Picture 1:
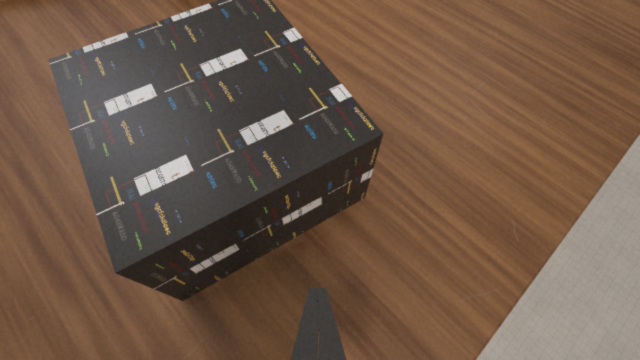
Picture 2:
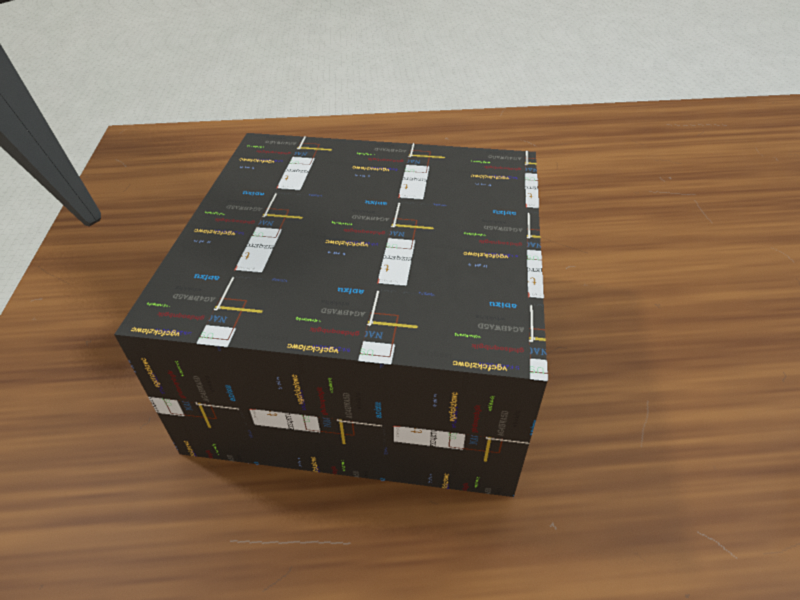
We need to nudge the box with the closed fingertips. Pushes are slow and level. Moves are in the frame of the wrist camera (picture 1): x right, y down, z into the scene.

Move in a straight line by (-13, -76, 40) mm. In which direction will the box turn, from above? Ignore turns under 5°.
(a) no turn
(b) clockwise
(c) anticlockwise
c

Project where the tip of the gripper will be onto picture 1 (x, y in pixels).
(294, 125)

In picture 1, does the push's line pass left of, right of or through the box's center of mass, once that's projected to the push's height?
Right of it
